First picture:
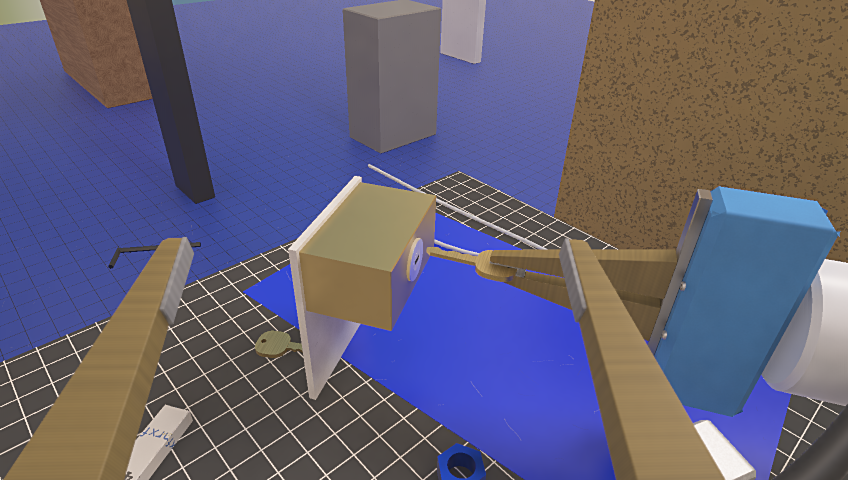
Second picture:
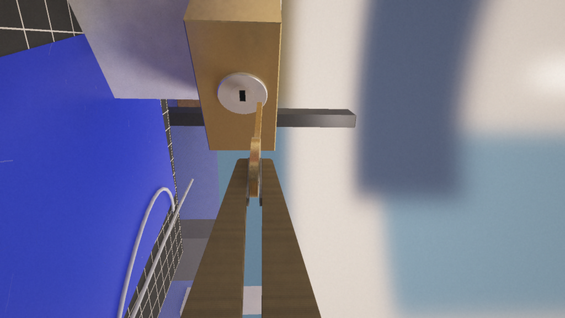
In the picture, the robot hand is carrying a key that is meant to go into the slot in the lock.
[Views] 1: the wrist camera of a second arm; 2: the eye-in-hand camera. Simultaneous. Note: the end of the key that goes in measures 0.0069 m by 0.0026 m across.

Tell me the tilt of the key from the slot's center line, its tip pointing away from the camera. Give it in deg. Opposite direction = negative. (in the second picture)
0
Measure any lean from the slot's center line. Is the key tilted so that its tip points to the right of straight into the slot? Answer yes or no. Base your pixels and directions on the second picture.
yes
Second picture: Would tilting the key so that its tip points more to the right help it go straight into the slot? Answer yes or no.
no
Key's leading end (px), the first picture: (426, 249)
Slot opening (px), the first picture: (416, 259)
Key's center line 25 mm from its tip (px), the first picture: (467, 258)
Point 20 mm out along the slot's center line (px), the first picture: (448, 266)
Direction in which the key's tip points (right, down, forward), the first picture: [-0.95, -0.22, 0.20]
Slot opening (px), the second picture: (242, 95)
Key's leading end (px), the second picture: (259, 103)
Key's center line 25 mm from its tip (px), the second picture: (257, 138)
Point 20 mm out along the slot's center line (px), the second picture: (240, 122)
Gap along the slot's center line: 6.2 mm
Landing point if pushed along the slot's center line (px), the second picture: (260, 95)
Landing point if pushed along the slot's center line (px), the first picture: (416, 247)
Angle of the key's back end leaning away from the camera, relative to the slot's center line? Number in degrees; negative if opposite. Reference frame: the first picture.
2
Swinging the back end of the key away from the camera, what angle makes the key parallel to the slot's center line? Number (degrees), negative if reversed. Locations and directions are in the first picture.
-2
